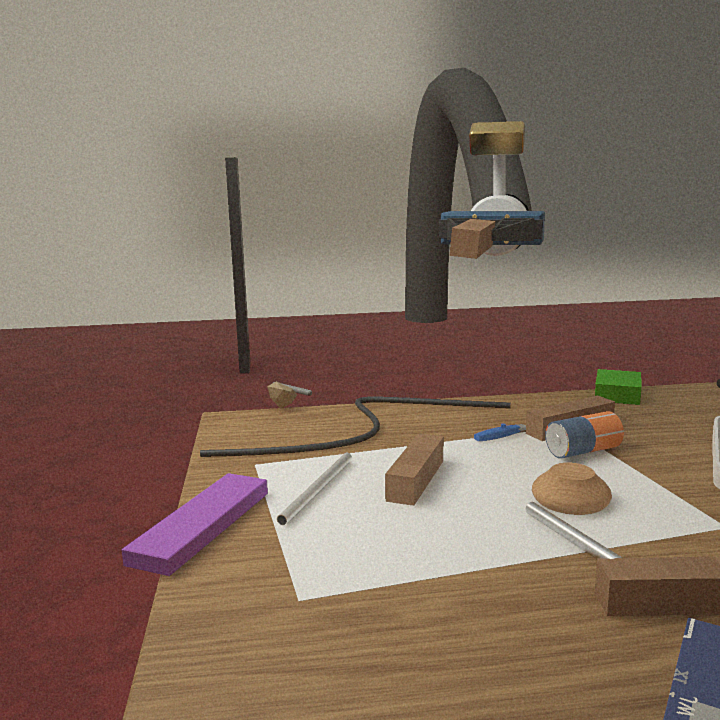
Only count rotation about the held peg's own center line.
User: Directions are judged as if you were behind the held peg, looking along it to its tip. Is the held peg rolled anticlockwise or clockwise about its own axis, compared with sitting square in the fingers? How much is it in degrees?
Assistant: 6° anticlockwise
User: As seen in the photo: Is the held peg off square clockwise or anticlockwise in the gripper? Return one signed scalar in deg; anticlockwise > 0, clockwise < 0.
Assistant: -6
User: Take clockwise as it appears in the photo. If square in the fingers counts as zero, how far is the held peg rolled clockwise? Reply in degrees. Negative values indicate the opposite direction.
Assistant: 6
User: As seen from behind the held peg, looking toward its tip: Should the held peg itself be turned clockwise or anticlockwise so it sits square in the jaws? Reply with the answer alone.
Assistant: Clockwise
